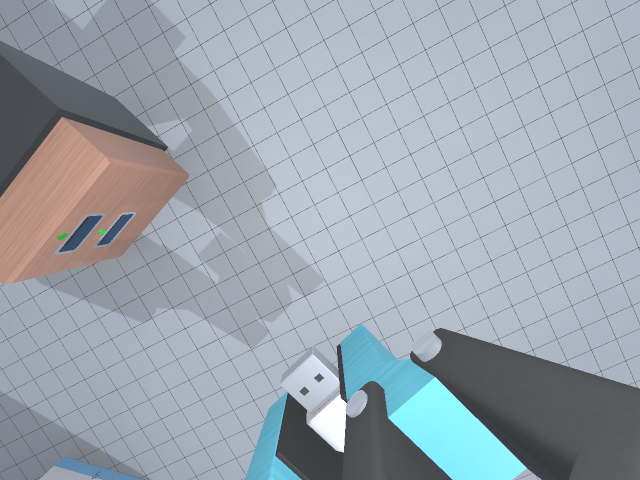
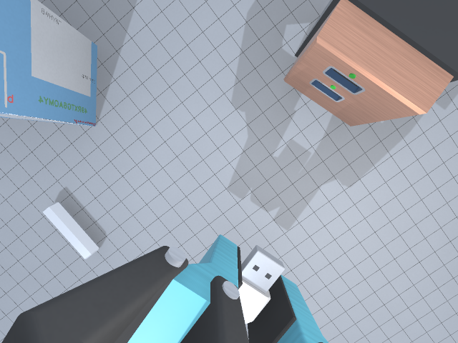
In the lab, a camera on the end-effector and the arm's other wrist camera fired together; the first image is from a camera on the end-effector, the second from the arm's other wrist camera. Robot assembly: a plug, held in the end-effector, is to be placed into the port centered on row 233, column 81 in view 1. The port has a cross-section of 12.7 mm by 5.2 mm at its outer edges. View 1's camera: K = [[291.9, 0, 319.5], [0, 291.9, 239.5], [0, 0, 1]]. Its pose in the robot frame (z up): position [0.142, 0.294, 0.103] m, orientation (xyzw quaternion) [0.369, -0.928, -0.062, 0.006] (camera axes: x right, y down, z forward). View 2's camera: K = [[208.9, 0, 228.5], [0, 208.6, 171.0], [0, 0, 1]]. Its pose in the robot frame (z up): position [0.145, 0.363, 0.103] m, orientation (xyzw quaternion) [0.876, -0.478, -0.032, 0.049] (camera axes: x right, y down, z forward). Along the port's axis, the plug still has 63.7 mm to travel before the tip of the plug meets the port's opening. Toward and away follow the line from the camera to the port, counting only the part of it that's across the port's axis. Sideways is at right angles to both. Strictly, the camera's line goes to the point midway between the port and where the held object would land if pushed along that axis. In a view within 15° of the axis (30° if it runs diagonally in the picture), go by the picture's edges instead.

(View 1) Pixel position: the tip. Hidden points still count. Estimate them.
[296, 364]

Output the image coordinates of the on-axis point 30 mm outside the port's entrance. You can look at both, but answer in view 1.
[169, 311]

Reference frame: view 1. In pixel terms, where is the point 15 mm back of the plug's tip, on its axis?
[337, 402]

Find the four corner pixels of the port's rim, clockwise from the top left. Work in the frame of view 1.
[87, 216], [103, 215], [75, 249], [57, 252]

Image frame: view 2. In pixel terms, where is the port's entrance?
[343, 80]

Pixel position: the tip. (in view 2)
[270, 256]

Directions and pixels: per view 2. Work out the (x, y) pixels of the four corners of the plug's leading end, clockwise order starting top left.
[256, 244], [282, 261], [285, 269], [257, 250]

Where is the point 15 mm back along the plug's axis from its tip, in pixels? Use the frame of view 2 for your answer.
[246, 287]

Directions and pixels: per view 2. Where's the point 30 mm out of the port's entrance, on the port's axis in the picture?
[291, 156]

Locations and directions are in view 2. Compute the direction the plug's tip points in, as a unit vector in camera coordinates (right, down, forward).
[0.57, -0.81, -0.12]

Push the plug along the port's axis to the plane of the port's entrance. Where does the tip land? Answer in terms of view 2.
[379, 102]

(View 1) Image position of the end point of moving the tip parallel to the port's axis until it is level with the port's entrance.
[107, 194]

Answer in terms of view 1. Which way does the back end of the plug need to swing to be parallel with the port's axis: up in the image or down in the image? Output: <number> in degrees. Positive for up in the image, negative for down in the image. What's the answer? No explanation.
1

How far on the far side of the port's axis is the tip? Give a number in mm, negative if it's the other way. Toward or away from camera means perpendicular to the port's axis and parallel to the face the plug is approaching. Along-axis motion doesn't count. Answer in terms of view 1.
-8.5

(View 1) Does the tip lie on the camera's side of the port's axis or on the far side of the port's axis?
camera's side

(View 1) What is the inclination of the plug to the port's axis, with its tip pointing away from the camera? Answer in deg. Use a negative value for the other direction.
-2

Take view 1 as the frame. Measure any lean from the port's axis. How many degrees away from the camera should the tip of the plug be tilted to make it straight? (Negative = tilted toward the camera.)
2°

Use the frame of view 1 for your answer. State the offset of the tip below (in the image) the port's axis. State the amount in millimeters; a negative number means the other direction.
-10.7

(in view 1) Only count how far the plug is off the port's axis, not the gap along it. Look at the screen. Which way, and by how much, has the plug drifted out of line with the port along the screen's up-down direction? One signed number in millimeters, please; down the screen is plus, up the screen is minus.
-10.7 mm
